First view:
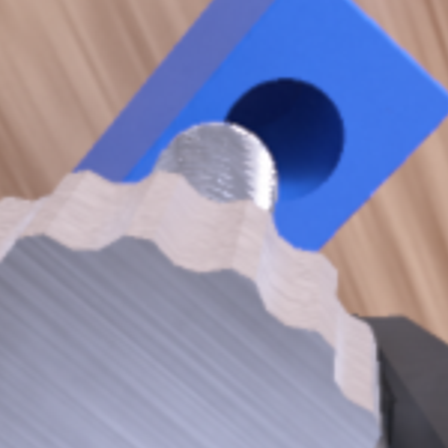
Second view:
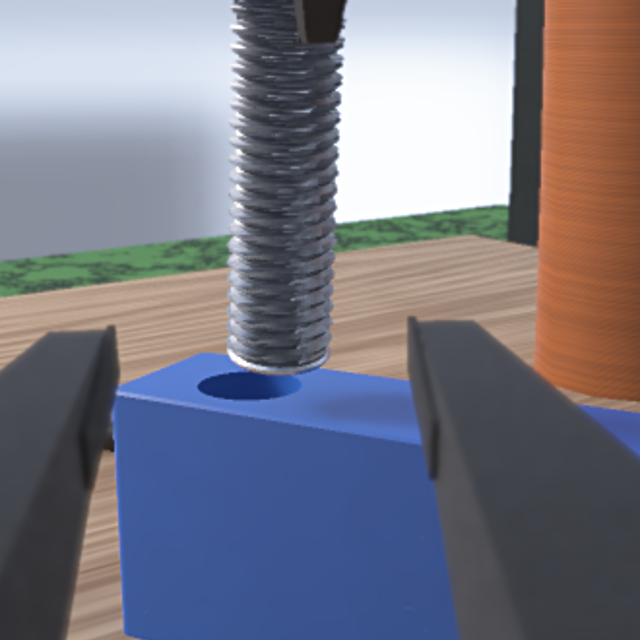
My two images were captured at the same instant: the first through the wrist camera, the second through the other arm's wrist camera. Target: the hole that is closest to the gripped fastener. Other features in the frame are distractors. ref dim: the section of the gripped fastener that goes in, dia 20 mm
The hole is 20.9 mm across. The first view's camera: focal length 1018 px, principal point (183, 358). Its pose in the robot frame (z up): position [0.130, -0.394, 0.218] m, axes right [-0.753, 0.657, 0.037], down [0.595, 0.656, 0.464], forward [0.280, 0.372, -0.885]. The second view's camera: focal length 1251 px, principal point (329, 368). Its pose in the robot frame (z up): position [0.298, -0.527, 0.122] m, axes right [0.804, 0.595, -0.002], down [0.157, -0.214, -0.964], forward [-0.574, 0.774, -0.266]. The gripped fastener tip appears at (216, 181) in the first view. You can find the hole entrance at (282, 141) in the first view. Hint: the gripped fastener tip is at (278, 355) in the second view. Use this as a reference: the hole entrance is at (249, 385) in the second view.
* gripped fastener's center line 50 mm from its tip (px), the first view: (168, 317)
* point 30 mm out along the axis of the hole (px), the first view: (308, 200)
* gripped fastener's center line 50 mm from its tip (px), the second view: (286, 90)
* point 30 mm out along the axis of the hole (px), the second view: (247, 235)
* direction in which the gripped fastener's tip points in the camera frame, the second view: [-0.04, 0.90, 0.43]
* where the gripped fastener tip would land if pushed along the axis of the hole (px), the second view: (279, 400)
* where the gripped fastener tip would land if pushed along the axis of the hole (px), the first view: (213, 165)

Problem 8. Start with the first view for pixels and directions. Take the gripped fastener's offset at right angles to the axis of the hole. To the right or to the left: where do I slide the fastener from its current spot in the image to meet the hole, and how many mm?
To the right, 12 mm

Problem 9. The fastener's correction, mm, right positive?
12 mm

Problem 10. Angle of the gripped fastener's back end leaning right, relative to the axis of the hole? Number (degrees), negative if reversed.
-9.8

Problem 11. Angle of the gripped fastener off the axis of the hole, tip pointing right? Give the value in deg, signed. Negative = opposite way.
9.8

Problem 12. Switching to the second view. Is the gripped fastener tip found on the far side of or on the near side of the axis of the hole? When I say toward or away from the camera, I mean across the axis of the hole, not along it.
near side

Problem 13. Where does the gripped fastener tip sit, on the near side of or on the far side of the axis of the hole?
near side
